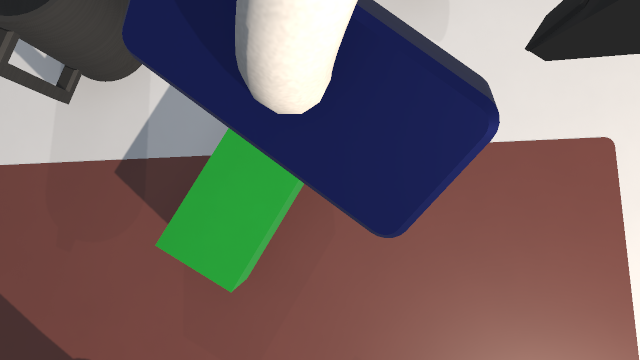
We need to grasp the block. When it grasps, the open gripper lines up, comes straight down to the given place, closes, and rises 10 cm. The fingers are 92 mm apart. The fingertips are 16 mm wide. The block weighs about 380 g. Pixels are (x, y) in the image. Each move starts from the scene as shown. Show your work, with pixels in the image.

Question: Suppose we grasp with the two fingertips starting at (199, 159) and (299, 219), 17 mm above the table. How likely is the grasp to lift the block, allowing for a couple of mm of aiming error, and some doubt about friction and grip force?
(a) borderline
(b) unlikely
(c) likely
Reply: Way in: clear.
The fingers overlap it by 38 mm from their tips.
Width at the pads: 60 mm
Once gripped, the pads press on it head-on.
Weight: about 380 g
Center of mass: (250, 190), 1 mm horizontally from the middle of where it's gripped
The pads can hold that.
Answer: c

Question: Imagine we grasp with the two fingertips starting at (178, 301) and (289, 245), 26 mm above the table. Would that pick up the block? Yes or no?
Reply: Way in: clear.
The fingers overlap it by 30 mm from their tips.
They meet a corner or a slope.
That's too steep for friction to hold.
Answer: No

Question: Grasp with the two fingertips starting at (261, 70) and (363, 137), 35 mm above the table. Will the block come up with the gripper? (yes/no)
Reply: Way in: clear.
Between the pads: nothing. They close 7 mm to the side of it.
Answer: no

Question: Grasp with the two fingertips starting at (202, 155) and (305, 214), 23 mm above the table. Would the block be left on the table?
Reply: Way in: clear.
The fingers overlap it by 33 mm from their tips.
Width at the pads: 60 mm
Once gripped, the pads press on it head-on.
Weight: about 380 g
Center of mass: (250, 190), 5 mm horizontally from the middle of where it's gripped
The pads can hold that.
Answer: No.

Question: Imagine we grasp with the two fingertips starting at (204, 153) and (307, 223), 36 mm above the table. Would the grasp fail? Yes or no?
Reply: Way in: clear.
The fingers overlap it by 20 mm from their tips.
Width at the pads: 60 mm
Once gripped, the pads press on it head-on.
Weight: about 380 g
Center of mass: (250, 190), 4 mm horizontally from the middle of where it's gripped
The pads can hold that.
Answer: No
